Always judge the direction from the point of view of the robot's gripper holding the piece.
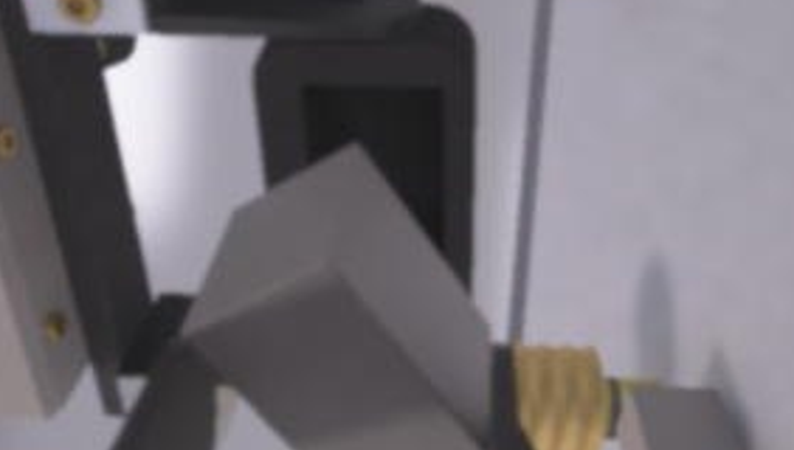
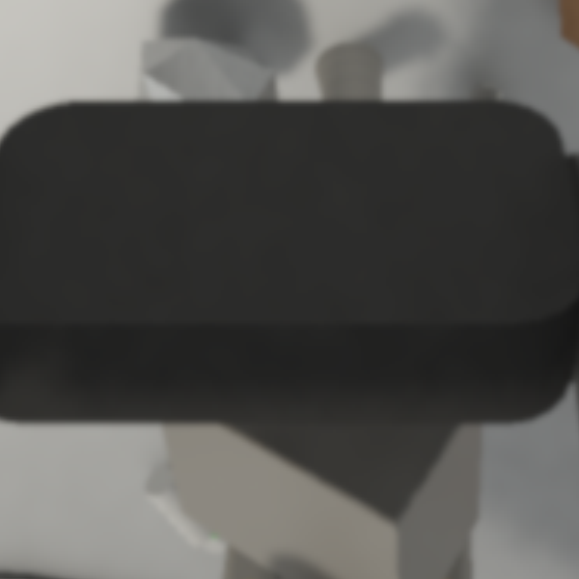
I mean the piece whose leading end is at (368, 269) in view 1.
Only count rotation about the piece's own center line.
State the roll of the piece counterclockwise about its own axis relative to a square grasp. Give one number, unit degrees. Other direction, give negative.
31.5
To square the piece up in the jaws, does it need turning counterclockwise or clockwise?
clockwise
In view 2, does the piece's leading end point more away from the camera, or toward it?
toward
